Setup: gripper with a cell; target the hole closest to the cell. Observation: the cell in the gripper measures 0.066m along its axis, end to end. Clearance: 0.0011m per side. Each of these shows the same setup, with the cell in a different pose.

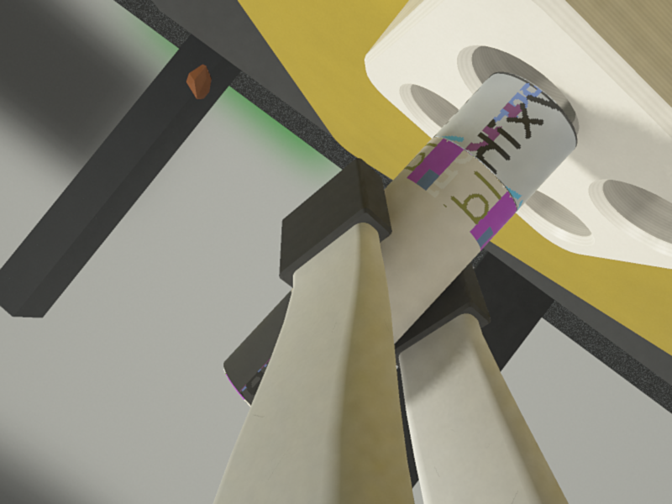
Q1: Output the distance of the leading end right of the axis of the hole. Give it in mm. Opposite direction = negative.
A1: +3.8
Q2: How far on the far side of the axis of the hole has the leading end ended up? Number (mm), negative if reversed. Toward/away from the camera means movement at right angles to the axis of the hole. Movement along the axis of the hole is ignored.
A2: -2.6
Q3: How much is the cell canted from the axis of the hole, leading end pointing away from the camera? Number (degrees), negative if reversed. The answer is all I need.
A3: -1
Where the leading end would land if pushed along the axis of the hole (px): (538, 104)
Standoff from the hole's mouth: 1.4 mm

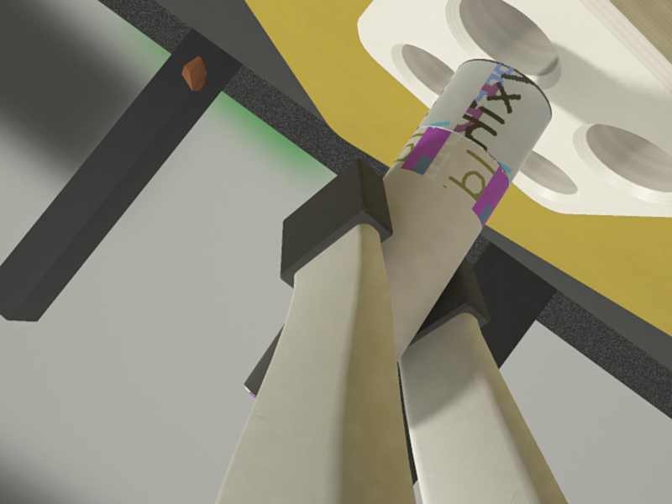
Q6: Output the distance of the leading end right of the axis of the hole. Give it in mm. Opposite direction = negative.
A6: +5.8
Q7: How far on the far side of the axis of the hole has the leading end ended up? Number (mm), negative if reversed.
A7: -2.5
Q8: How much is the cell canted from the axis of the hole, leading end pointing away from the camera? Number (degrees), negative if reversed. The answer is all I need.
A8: +6
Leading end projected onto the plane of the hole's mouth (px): (531, 57)
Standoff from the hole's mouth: 8.3 mm

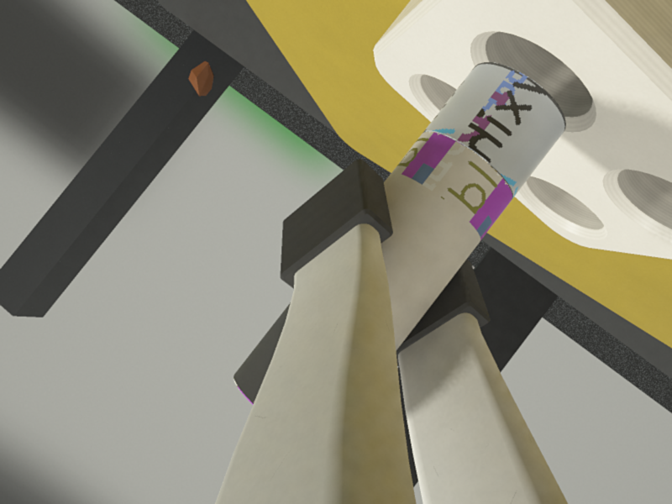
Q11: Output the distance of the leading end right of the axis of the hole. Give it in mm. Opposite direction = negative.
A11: 0.0
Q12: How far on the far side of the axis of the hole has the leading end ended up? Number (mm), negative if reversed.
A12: 0.0
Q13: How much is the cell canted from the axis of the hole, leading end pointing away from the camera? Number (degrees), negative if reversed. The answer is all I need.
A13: 0
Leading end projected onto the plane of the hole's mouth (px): (530, 84)
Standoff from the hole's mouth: 3.2 mm

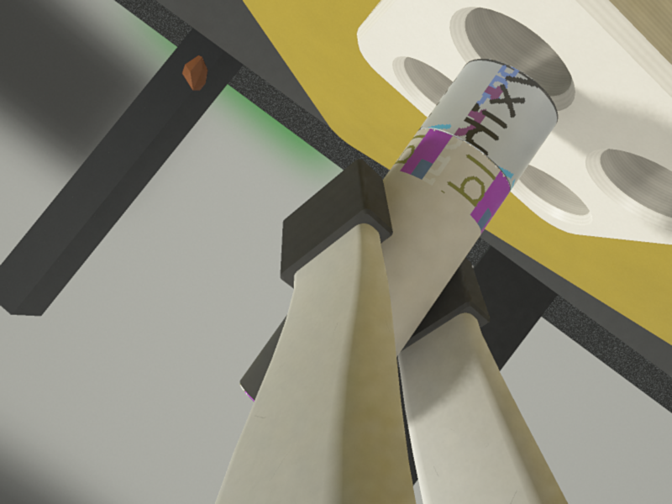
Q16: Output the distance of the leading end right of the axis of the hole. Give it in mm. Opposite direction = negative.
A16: +3.4
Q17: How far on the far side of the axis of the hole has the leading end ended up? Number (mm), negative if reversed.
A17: +3.2
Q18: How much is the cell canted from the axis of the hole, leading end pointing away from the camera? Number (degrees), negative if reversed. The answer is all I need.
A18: +3
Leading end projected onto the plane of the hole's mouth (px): (520, 81)
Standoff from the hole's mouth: 3.0 mm

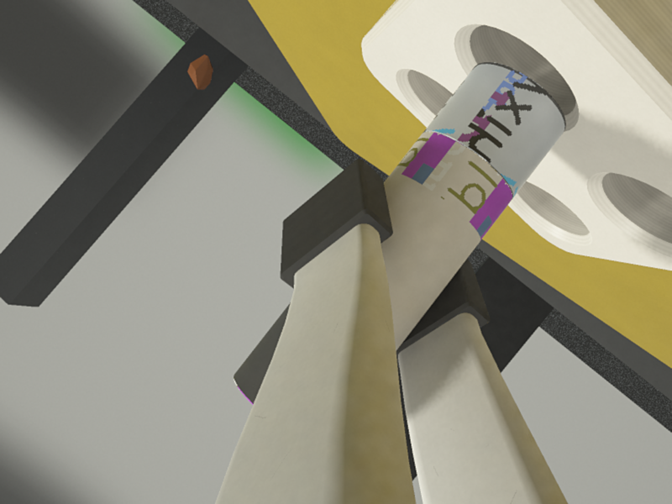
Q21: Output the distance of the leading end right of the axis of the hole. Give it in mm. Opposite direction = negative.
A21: +2.5
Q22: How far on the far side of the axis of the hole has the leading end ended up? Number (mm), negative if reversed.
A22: +2.9
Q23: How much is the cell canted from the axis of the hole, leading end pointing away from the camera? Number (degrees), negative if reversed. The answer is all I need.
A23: 0
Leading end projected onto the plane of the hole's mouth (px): (520, 96)
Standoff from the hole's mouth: 0.5 mm

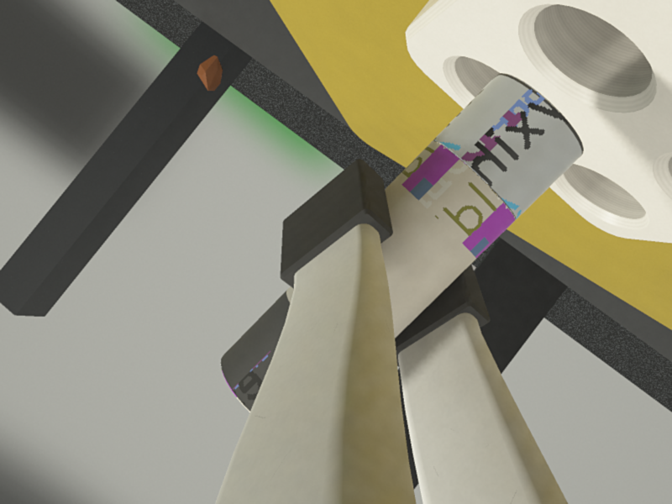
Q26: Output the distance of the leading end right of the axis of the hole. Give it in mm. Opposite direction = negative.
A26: -0.4
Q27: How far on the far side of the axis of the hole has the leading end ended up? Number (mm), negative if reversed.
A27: -0.2
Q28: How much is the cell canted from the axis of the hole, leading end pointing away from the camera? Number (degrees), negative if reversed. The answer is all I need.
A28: -9
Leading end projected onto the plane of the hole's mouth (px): (581, 59)
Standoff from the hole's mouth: 10.9 mm

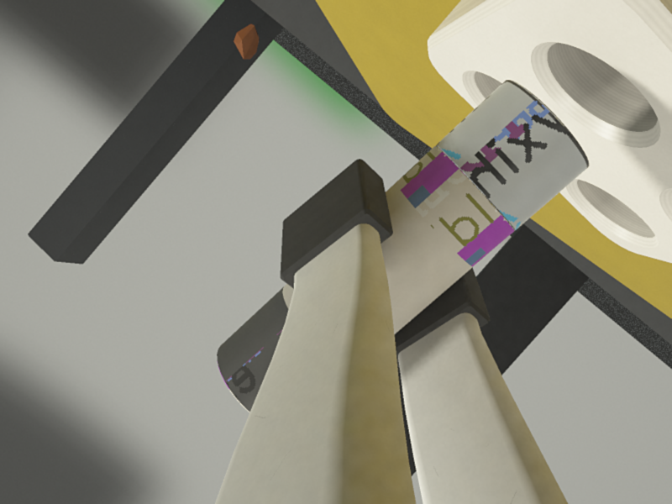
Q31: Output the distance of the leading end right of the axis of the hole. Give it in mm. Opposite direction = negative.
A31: -2.5
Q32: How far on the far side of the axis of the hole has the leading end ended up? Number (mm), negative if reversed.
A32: -4.9
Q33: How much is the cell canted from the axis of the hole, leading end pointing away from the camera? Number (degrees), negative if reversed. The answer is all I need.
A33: -9
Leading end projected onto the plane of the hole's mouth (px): (588, 76)
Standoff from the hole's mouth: 9.1 mm

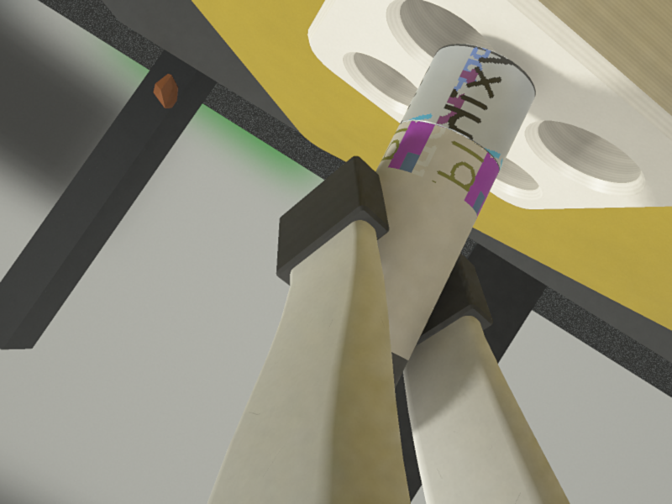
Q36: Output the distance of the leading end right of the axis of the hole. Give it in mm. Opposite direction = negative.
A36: +8.7
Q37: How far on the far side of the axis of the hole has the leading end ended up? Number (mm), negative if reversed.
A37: -5.1
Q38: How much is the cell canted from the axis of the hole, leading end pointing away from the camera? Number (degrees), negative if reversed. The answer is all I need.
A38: +2
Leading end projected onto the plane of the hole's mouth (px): (492, 63)
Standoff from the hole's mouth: 2.5 mm
